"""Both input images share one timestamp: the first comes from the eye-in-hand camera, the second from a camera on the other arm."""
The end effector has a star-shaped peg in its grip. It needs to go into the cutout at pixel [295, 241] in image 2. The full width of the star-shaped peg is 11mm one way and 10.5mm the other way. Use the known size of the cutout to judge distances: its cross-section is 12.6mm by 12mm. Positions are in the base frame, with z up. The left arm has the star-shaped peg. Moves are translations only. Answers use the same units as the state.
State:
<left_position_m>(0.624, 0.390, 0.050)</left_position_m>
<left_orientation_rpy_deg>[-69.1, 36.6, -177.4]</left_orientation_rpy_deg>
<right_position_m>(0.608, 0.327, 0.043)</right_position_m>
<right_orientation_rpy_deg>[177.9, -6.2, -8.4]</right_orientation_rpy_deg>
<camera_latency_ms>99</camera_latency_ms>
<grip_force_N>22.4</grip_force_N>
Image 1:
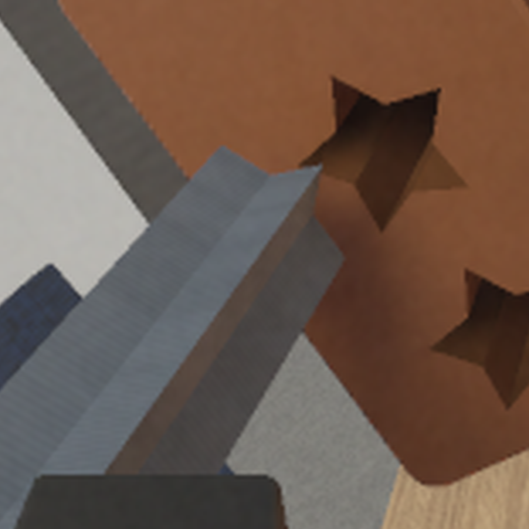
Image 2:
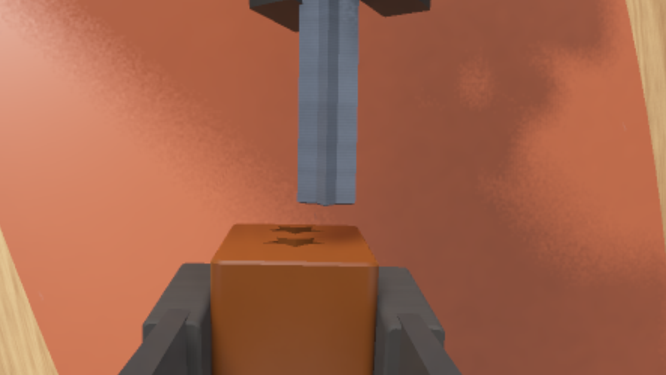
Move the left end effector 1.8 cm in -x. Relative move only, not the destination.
(-0.018, 0.000, 0.000)
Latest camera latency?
99 ms
